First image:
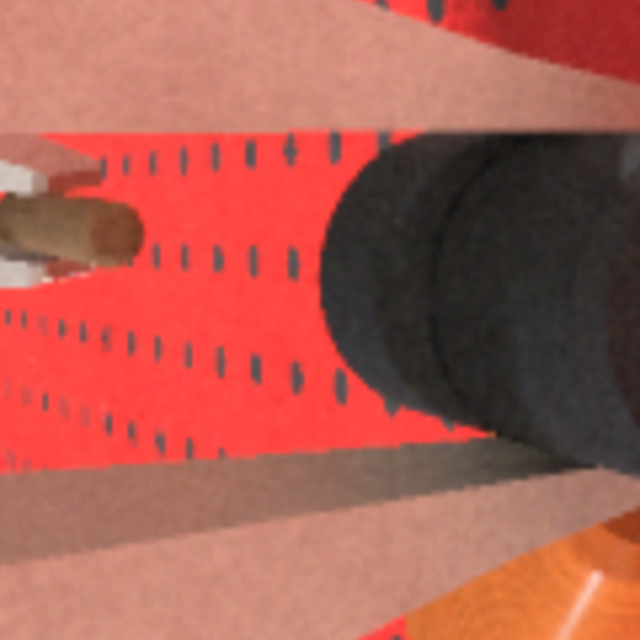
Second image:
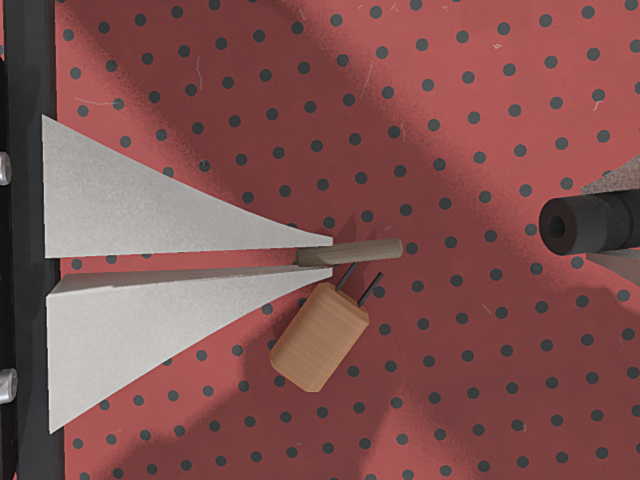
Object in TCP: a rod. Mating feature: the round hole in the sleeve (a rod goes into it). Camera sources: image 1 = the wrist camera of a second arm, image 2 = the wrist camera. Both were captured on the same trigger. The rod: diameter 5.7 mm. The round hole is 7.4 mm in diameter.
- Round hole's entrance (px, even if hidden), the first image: [445, 270]
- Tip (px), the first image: [115, 235]
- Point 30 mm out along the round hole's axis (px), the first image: [256, 242]
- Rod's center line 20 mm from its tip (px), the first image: [48, 222]
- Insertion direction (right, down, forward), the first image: [0.53, 0.00, -0.85]
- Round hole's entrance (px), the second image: [556, 227]
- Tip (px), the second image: [401, 246]
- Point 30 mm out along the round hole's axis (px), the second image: [455, 238]
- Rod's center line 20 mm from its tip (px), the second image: [331, 254]
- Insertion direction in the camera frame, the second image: [0.99, -0.11, -0.03]
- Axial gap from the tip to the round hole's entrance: 0.0474 m
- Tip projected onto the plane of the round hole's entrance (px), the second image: [569, 227]
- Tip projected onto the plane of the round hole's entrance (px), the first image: [367, 278]

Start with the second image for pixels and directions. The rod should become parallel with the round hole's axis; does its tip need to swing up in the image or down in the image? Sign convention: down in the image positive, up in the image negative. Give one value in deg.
-0.3

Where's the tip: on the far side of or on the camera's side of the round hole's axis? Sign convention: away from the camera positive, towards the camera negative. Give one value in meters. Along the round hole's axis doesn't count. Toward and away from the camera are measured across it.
-0.0053

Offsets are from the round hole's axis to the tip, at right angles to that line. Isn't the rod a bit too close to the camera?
Yes
